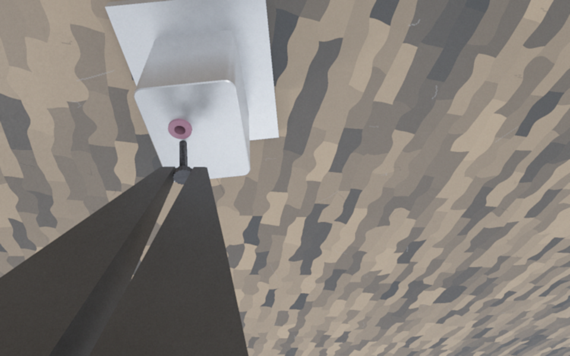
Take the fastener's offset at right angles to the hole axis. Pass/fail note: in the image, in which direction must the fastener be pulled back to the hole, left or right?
Left
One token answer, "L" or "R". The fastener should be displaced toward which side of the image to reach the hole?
L
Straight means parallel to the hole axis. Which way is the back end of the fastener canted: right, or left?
It's canted right.
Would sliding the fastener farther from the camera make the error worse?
Yes
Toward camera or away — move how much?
6 mm toward the camera.
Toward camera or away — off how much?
6 mm away from the camera.
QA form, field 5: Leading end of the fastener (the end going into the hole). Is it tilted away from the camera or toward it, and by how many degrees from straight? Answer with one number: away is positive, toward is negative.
3°
